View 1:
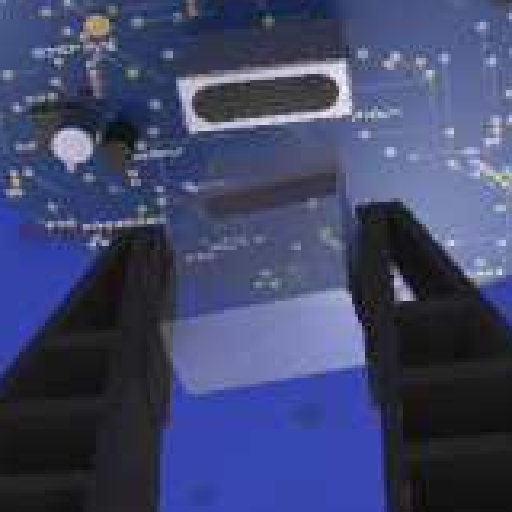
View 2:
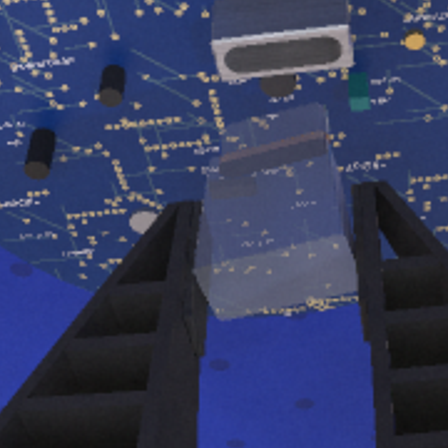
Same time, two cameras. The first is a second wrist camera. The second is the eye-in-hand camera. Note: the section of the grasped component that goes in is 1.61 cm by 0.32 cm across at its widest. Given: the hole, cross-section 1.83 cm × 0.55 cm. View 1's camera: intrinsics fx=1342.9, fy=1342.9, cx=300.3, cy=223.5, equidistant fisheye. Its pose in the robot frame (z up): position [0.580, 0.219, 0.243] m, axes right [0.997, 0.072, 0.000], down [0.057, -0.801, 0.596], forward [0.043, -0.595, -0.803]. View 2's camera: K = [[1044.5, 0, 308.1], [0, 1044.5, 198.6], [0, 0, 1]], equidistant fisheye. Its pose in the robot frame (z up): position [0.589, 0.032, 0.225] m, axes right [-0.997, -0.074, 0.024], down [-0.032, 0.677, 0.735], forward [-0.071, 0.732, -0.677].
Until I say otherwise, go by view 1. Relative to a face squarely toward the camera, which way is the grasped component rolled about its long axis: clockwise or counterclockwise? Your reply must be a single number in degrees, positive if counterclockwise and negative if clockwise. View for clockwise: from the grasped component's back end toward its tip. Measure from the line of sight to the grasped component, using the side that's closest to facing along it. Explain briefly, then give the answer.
Across its tip, its midline runs from (213, 165) to (339, 137)
Square to the camera, that would run from (210, 147) to (341, 155)
So it's rolled about 20° counterclockwise
Answer: 20

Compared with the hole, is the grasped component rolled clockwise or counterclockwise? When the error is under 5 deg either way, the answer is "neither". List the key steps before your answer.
Across its tip, its midline runs from (213, 165) to (339, 137)
Matched to the hole, that would run from (211, 157) to (341, 145)
So it's rolled about 9° counterclockwise
Answer: Counterclockwise

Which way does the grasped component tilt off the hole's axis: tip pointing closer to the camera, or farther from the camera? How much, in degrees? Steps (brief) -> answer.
Tip at (276, 151)
30 mm back along its center line: (264, 340)
If it were straight, that would be at (271, 324)
The difference has a component of 16.2 px farther from the camera
At about 7.79 px/mm, that's 16.2 / 7.79 = 2.1 mm
Its back end leans asin(2.1 / 30) = 4° that way, so its tip points closer to the camera
Answer: 4 deg closer

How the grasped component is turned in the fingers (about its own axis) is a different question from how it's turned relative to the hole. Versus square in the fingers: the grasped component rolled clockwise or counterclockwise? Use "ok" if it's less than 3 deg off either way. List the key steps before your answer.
Across its tip, its midline runs from (213, 165) to (339, 137)
Square in the fingers, that would run from (211, 157) to (341, 146)
So it's rolled about 9° counterclockwise
Answer: Counterclockwise

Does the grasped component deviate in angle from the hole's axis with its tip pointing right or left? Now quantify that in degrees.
1 deg right

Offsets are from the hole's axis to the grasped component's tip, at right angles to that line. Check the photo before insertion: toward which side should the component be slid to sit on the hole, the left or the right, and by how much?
The left, 1.5 mm

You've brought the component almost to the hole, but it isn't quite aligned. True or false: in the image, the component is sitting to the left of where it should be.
False

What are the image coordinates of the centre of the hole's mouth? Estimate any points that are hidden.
(265, 98)

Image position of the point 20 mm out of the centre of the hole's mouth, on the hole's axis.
(261, 192)

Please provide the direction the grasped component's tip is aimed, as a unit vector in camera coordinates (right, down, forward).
[0.02, -0.65, 0.76]

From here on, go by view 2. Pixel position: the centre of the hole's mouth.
(283, 55)

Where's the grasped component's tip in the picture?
(273, 121)

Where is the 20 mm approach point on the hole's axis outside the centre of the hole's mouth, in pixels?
(284, 146)

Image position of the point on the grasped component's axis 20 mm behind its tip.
(276, 219)

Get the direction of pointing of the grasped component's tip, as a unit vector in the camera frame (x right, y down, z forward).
[-0.05, -0.69, 0.73]

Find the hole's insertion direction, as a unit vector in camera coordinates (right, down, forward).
[-0.02, -0.74, 0.68]

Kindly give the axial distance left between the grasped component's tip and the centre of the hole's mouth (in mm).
13.7

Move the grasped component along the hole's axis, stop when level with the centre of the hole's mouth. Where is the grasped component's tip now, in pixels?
(273, 61)

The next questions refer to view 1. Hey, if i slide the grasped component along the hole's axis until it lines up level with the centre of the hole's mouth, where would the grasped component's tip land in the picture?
(277, 89)
